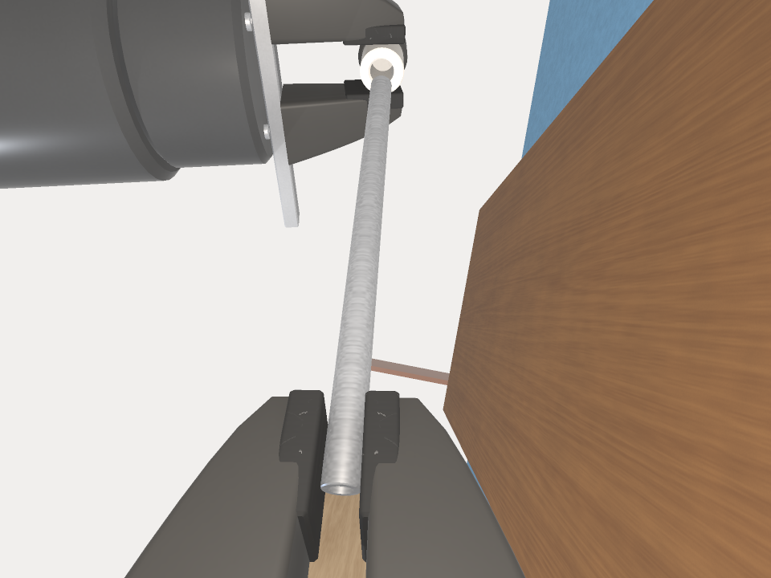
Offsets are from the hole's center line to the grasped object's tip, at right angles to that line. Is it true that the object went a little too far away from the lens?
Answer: Yes
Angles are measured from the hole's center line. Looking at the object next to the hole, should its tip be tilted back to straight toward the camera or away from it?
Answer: Its tip should be tilted back away from the camera.
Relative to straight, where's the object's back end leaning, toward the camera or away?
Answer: It's leaning away from the camera.
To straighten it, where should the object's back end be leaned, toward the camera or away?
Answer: It should be leaned toward the camera.
